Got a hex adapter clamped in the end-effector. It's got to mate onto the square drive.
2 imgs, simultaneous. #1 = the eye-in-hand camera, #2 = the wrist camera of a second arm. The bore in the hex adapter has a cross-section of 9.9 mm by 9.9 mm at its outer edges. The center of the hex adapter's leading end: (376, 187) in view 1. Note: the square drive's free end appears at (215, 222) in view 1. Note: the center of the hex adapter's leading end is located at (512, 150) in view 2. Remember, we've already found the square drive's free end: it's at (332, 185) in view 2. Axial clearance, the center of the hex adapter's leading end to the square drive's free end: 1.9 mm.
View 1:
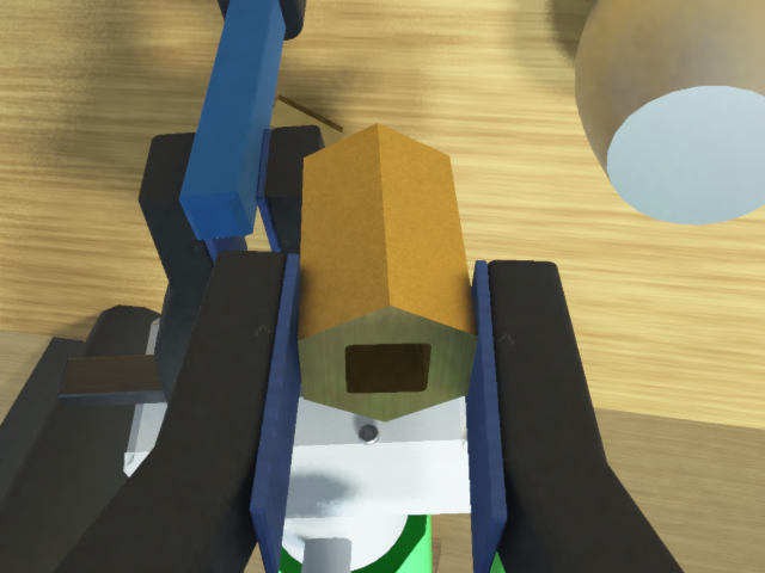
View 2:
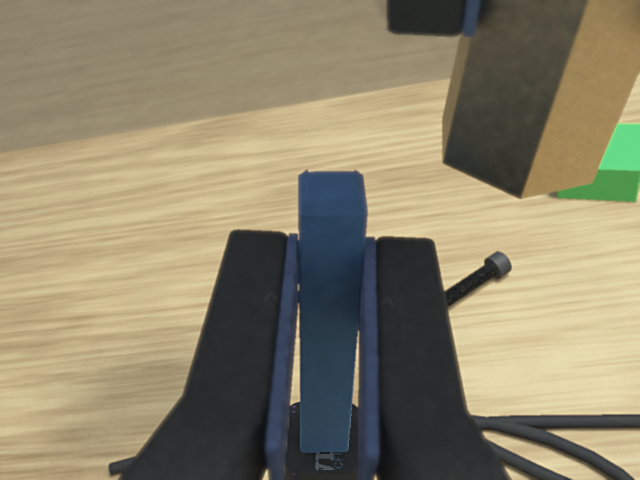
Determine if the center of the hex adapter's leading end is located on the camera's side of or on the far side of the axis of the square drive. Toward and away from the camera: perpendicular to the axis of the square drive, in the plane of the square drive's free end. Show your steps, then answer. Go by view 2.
View 2: leading end at (512, 150), square drive at (332, 185)
View 1: leading end at (376, 187), square drive at (215, 222)
Let g be the gap along the axis, d the offset away from view 2's camera, and s the offset to the right in view 2
s ≈ 24.2 mm
In view 2 it looks 5.8 mm out along the axis: 0.79 g + 0.6 d - 0.1 s = 5.8
In view 1 it looks -9.8 mm out along the axis: 0.72 g - 0.68 d - 0.15 s = -9.8
Solving: g = 1.9 mm, d = 11.1 mm
Answer: Far side

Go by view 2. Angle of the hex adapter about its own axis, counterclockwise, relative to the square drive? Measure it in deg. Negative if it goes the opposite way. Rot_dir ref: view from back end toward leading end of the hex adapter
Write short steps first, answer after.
Across its leading end, its midline runs from (441, 141) to (584, 160)
Matched to the square drive, that would run from (442, 148) to (581, 153)
So it's rolled about 9° clockwise
Answer: -9

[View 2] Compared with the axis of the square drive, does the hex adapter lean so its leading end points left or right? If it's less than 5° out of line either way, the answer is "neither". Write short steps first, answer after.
Leading end at (512, 150)
20 mm back along its center line: (554, 17)
If it were straight, that would be at (546, 17)
The difference has a component of 8.1 px right
At about 8.36 px/mm, that's 8.1 / 8.36 = 1.0 mm
Its back end leans asin(1.0 / 20) = 3° that way, so its leading end points left
Answer: neither

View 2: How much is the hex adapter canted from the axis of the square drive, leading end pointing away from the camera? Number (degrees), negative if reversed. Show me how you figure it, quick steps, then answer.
If it were straight, the hex adapter would be seen about 57° from end-on
It's seen about 58° from end-on
Its back end leans 58 - 57 = 1° away from the camera, so its leading end points towards the camera
Answer: -1
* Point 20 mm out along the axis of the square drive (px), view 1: (194, 323)
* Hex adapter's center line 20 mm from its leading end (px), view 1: (382, 291)
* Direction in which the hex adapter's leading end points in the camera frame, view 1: [-0.04, -0.74, 0.67]
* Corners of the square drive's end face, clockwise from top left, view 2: (303, 168), (358, 168), (362, 203), (304, 203)
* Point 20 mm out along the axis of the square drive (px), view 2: (336, 51)
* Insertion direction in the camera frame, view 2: [-0.01, 0.75, 0.66]
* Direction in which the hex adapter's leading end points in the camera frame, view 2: [-0.06, 0.75, 0.66]
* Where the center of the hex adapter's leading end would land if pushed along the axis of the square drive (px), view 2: (509, 161)
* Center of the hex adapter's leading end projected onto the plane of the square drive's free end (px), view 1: (376, 178)

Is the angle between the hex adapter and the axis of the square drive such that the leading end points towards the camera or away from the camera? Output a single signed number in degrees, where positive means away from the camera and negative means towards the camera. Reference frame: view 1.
+1
